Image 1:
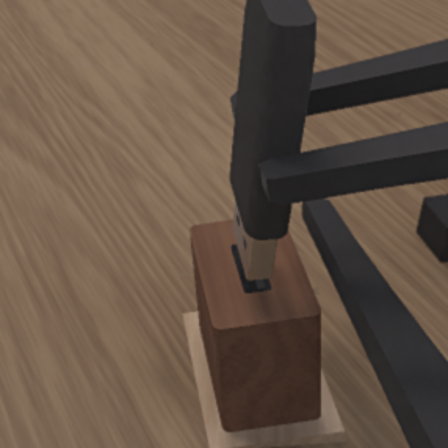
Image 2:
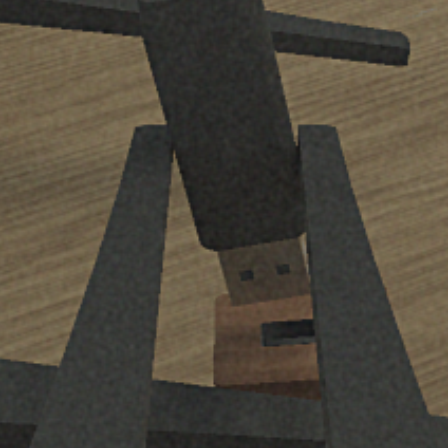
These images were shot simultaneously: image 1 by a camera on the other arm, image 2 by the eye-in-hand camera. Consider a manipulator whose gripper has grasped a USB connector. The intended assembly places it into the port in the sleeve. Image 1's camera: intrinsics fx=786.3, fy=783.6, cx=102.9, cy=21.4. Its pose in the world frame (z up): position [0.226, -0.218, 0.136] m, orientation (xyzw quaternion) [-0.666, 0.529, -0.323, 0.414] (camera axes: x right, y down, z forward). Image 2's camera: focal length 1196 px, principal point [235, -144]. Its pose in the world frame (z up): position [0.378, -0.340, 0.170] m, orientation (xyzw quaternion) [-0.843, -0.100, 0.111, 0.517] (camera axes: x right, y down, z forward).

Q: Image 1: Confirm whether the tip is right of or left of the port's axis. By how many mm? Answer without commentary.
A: 0.3 mm right
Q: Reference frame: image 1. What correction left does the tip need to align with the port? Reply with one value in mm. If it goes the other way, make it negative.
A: 0.3
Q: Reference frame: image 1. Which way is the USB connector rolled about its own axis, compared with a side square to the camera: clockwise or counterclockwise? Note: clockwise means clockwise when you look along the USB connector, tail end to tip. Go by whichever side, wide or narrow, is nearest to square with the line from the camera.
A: counterclockwise
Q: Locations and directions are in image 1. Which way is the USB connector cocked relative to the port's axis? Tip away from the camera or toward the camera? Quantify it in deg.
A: 6° away
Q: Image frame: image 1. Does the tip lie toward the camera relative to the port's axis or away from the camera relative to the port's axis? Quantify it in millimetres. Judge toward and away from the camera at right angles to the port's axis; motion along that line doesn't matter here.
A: 4.1 mm toward
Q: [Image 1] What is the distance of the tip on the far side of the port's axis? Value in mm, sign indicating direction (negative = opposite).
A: -4.1
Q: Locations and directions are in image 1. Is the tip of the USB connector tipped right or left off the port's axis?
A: left
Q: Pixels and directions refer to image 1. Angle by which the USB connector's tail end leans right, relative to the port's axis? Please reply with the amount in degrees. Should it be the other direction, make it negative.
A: 7
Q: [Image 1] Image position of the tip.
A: [251, 252]
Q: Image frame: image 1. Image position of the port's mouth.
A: [250, 266]
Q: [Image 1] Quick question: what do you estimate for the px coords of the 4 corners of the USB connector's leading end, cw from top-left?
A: [231, 227], [256, 225], [272, 279], [246, 281]
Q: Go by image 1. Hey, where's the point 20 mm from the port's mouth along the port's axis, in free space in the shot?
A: [245, 182]
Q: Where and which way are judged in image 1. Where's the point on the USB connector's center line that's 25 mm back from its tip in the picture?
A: [264, 147]
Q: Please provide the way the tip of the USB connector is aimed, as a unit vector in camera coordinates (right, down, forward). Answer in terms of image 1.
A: [0.02, 0.83, 0.55]
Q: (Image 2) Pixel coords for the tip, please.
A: [271, 290]
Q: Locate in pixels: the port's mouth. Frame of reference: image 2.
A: [303, 331]
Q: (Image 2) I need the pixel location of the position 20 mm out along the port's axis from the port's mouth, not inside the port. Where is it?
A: [294, 218]
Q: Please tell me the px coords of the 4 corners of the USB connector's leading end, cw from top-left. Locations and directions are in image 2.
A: [231, 285], [311, 272], [313, 295], [231, 308]
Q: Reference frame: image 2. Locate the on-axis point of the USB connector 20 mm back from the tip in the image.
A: [244, 184]
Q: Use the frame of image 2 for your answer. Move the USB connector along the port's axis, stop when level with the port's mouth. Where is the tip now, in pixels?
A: [275, 331]
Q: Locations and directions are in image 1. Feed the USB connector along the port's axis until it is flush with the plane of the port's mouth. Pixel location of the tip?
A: [253, 283]
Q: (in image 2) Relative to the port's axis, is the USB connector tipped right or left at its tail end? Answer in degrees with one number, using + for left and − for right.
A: 7
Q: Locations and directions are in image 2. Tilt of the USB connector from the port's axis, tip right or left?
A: right
